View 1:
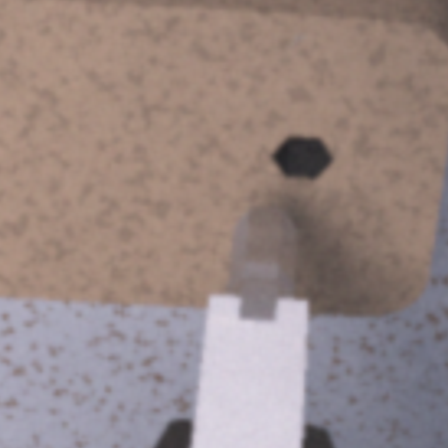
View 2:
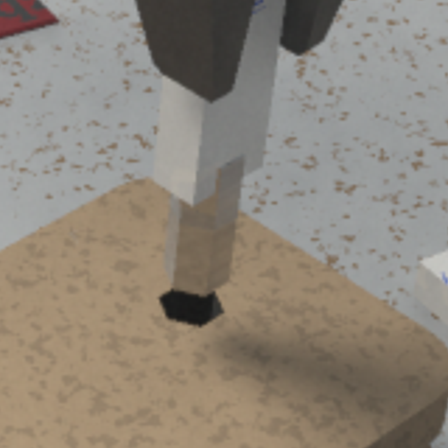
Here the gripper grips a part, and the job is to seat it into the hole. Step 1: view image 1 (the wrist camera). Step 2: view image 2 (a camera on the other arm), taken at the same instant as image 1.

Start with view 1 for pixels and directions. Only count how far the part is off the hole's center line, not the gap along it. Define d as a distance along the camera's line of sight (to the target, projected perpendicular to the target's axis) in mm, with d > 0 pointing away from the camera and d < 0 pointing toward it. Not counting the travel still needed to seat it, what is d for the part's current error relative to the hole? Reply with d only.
2.9
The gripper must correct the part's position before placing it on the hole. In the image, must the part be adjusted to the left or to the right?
To the right
